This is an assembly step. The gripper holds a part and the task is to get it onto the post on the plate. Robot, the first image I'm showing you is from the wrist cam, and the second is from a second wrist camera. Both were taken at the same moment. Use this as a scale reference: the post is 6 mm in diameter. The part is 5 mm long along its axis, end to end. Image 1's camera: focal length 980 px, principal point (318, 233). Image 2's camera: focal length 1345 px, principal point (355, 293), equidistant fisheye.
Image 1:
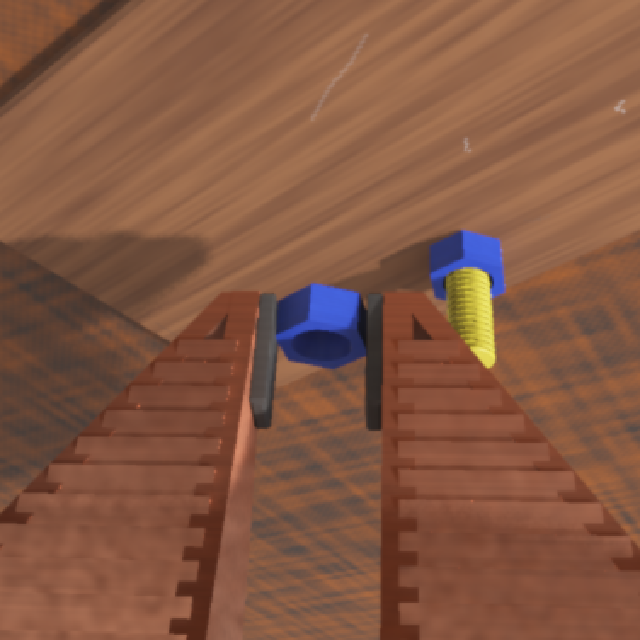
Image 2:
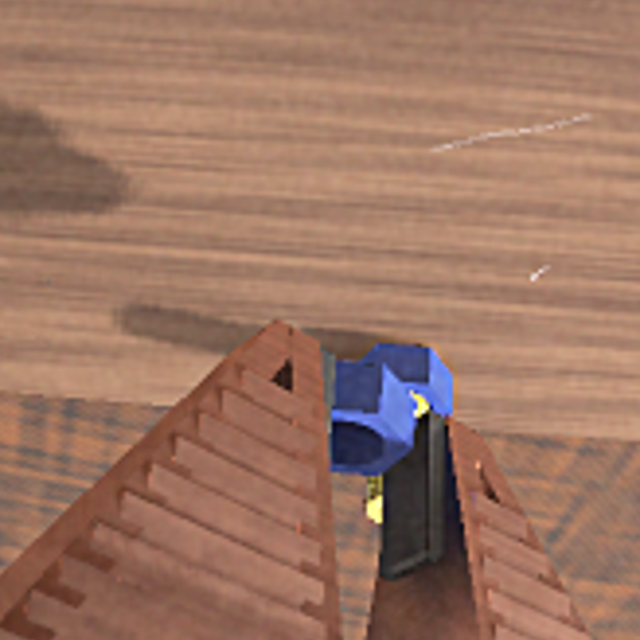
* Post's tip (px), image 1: (472, 361)
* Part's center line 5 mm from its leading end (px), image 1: (321, 344)
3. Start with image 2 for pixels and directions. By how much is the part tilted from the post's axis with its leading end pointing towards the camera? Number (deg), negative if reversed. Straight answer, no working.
2
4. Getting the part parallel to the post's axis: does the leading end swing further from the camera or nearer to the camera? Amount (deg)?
2° further
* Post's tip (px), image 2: (394, 511)
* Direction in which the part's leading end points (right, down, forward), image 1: [0.07, -0.80, 0.60]
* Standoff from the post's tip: 2.3 mm
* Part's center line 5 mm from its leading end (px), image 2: (345, 442)
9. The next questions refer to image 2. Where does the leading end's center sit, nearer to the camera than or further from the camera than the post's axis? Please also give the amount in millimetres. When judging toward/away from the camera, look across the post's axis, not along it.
22.7 mm nearer
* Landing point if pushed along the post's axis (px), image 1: (325, 291)
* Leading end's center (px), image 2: (352, 393)
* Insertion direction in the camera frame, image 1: [0.05, -0.76, 0.64]
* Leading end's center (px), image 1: (324, 307)
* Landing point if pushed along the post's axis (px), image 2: (354, 371)
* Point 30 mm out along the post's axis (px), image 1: (485, 596)
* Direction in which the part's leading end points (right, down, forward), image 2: [0.12, -0.77, 0.63]
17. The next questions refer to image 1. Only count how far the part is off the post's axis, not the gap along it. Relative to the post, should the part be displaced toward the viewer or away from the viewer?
Away from the viewer
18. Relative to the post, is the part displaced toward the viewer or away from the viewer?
Toward the viewer
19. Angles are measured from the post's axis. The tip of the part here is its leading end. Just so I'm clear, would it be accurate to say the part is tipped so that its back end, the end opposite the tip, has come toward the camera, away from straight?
No
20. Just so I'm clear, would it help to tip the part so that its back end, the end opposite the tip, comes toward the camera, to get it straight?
Yes
